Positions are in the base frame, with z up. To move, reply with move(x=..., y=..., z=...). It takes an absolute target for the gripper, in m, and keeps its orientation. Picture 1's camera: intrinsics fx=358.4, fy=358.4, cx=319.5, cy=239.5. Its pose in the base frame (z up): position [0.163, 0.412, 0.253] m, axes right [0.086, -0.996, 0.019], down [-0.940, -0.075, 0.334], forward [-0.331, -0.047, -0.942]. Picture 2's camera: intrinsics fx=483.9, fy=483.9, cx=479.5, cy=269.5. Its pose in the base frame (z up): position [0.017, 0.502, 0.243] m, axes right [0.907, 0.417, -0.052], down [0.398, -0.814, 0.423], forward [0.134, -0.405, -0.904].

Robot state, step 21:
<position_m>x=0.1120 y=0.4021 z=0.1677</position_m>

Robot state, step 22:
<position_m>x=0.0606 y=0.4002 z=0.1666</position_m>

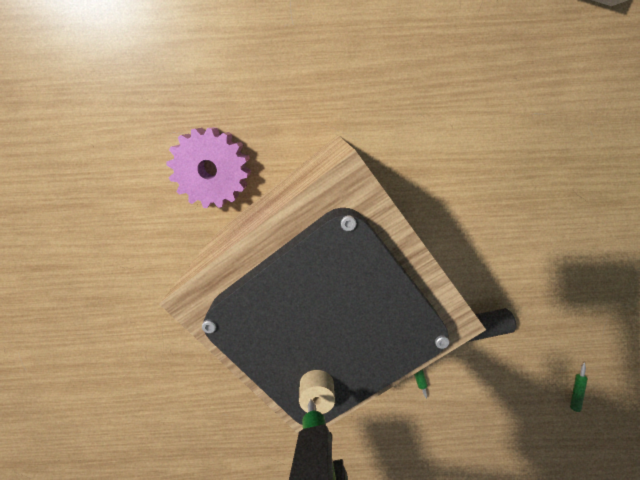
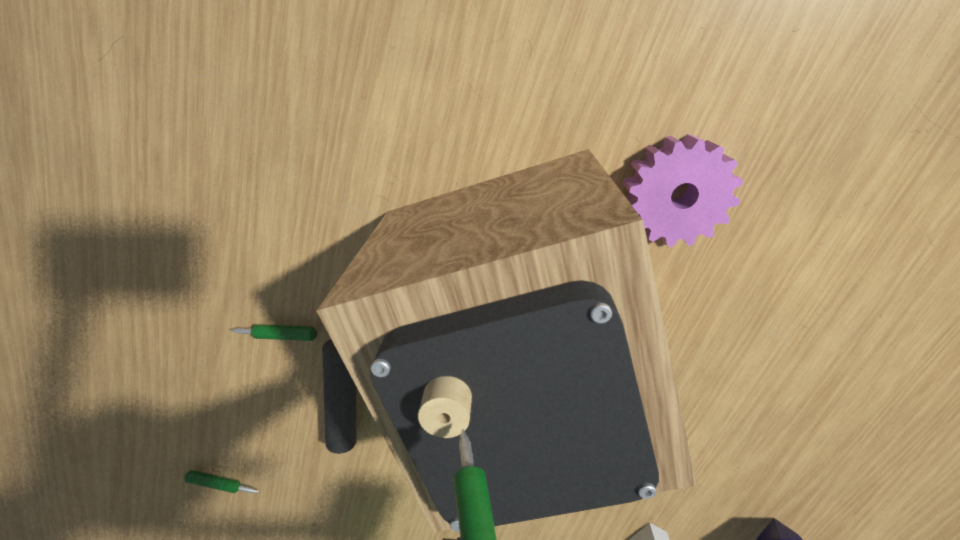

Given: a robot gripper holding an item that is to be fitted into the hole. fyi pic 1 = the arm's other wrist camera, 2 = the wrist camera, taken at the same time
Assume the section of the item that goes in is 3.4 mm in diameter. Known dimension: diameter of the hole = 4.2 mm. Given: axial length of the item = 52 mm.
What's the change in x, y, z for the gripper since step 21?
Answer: x=-0.0514 y=-0.0019 z=-0.0011

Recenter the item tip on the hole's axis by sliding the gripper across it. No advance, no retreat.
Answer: move(x=0.0552, y=0.3971, z=0.1666)
